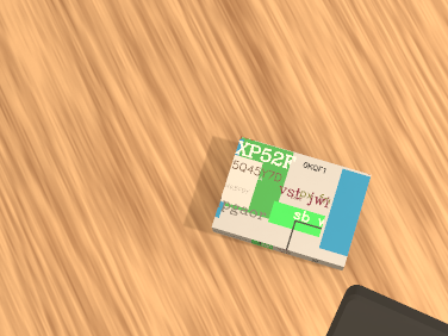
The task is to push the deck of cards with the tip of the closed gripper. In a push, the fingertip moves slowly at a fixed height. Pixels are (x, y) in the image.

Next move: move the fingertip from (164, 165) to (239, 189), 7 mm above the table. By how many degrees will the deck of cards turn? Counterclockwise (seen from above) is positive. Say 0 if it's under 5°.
0
